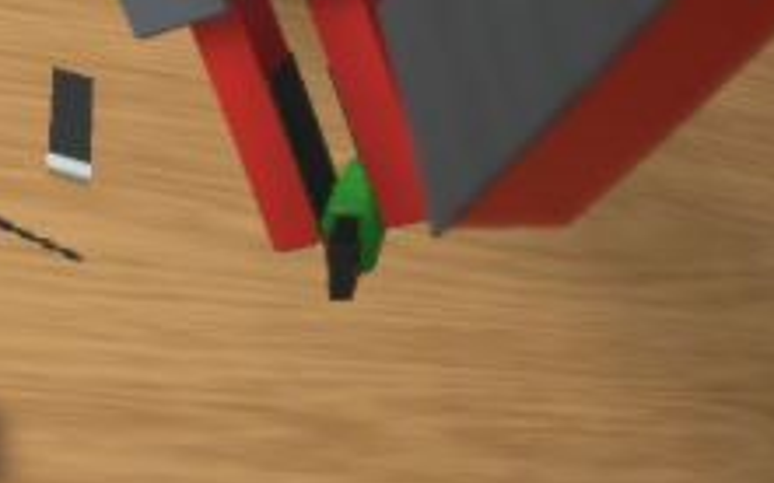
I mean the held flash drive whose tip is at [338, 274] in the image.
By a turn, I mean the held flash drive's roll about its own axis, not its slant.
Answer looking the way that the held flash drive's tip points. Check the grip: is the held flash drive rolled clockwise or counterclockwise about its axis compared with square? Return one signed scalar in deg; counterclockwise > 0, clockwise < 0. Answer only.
16

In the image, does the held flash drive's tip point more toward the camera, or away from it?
toward

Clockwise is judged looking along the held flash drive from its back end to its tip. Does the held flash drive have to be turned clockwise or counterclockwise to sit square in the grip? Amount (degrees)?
16 degrees clockwise
